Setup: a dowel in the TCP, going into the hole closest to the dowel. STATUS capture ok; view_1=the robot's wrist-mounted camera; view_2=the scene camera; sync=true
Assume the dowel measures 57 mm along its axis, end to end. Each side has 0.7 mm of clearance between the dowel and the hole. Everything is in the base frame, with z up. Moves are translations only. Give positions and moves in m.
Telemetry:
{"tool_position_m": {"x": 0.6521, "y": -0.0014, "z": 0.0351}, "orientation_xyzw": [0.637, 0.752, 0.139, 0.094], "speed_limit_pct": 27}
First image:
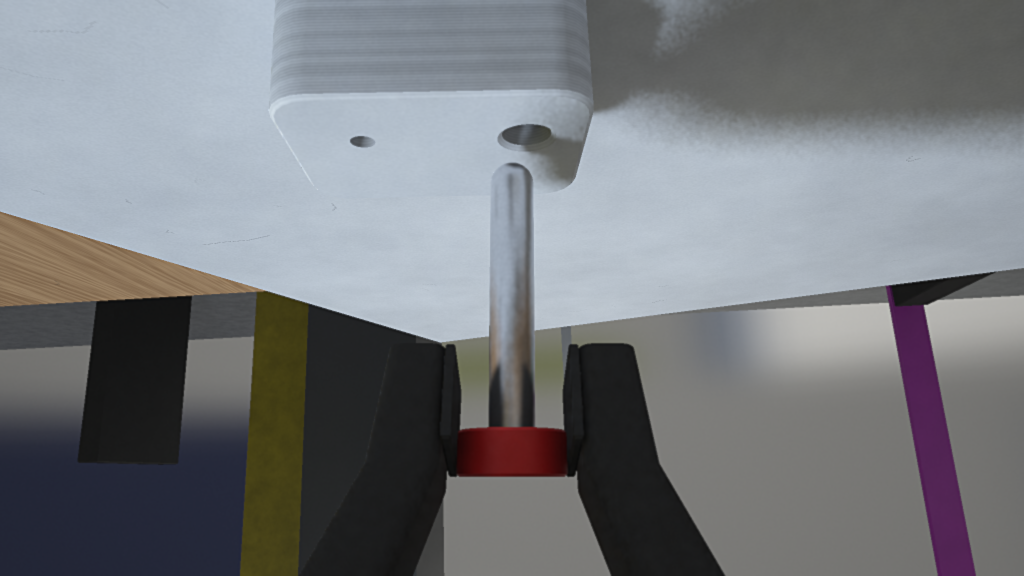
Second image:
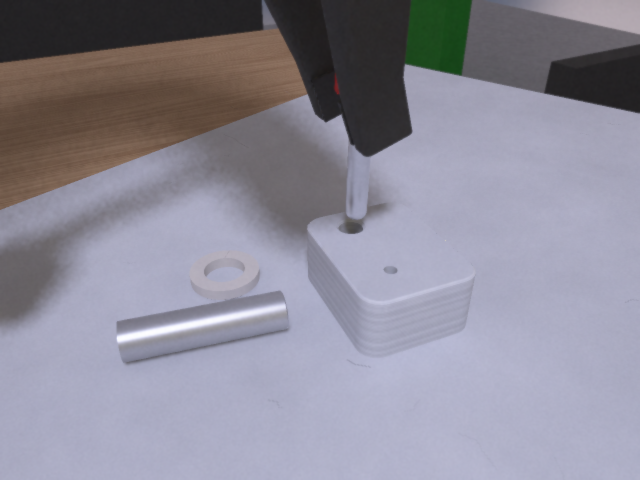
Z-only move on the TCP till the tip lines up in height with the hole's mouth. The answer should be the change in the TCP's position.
{"x": 0.0000, "y": 0.0000, "z": -0.0052}
